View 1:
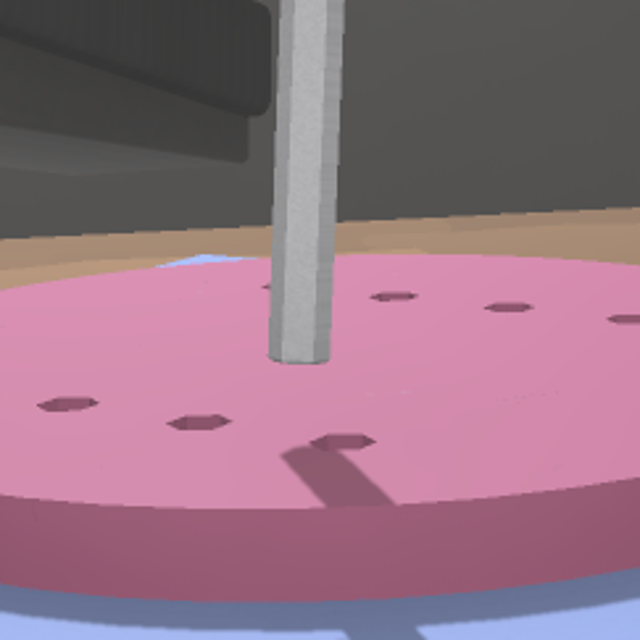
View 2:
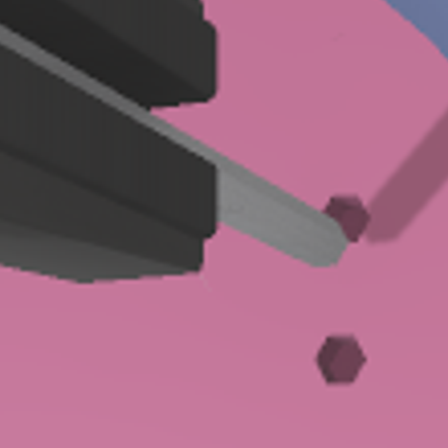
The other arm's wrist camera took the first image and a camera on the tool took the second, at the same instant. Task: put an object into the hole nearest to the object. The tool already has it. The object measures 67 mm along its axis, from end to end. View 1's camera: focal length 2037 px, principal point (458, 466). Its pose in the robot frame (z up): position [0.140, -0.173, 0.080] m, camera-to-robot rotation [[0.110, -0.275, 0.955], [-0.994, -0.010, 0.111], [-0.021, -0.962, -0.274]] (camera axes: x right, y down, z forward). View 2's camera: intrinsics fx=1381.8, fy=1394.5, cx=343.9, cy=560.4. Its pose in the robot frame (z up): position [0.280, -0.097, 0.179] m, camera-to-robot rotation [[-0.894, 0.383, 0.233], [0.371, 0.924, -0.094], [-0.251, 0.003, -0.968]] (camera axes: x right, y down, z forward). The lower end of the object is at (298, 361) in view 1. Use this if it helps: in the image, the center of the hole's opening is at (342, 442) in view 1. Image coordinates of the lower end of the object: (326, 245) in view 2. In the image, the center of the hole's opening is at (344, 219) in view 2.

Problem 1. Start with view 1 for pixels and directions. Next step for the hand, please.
Swing the object's tail end 4.5 degrees left and 6.6 degrees toward the camera, pivoting on its tip. Shift the object 3.3 mm right and 2.4 mm toward the camera. Then push it straight in.
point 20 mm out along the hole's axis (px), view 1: (333, 202)
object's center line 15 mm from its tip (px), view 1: (305, 180)
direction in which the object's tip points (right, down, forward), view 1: [-0.05, 0.99, 0.16]
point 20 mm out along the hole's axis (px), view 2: (290, 168)
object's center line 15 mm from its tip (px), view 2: (262, 210)
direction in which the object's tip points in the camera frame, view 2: [0.38, 0.00, 0.92]
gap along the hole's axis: 6.4 mm
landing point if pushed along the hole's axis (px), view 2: (342, 258)
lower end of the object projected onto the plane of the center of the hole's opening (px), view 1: (302, 436)
